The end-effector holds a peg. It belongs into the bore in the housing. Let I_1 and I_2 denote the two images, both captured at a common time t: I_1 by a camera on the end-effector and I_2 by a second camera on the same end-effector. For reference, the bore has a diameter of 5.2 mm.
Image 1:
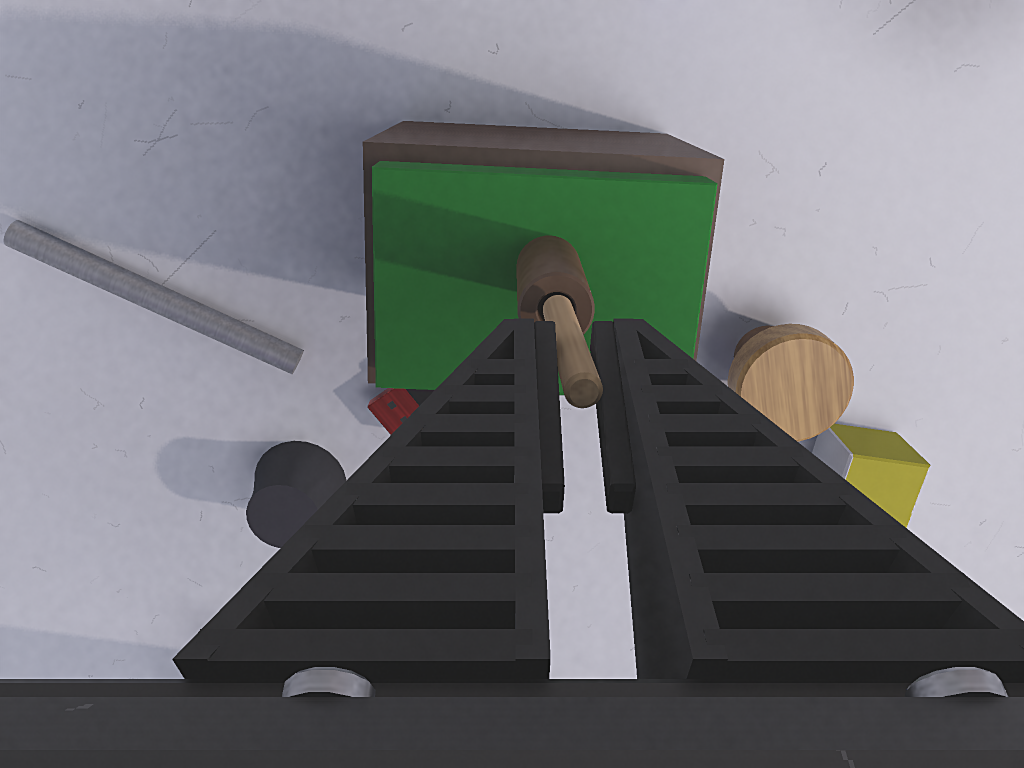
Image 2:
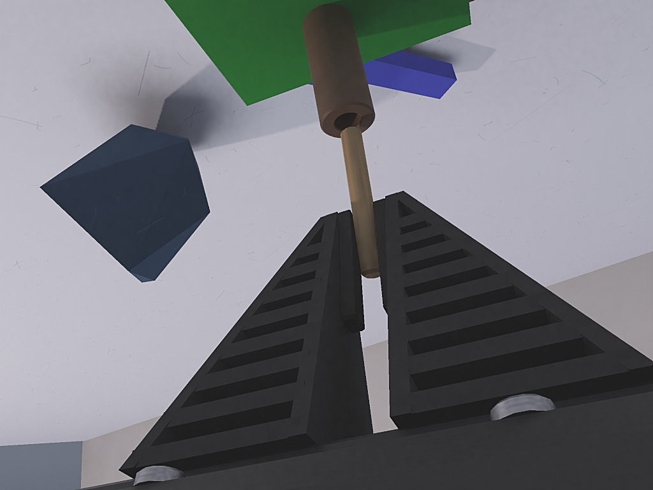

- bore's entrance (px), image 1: (556, 310)
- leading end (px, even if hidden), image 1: (557, 308)
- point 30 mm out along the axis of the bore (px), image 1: (570, 392)
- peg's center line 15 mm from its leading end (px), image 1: (568, 344)
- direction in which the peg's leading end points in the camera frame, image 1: [-0.04, -0.38, 0.92]
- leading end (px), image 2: (350, 131)
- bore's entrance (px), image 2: (348, 122)
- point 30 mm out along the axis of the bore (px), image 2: (378, 265)
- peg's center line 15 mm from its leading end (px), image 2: (361, 199)
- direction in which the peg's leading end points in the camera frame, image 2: [-0.11, -0.91, 0.40]
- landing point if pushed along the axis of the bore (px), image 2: (349, 124)
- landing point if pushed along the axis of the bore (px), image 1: (556, 304)

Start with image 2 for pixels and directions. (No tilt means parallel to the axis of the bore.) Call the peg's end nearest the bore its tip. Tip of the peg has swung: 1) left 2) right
2

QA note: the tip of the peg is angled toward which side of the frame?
Right

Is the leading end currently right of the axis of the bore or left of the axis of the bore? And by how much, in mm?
0.1 mm right

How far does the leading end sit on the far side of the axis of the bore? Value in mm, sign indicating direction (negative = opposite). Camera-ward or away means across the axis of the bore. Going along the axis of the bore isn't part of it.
0.8

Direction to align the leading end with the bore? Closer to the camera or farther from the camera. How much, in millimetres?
0.8 mm closer
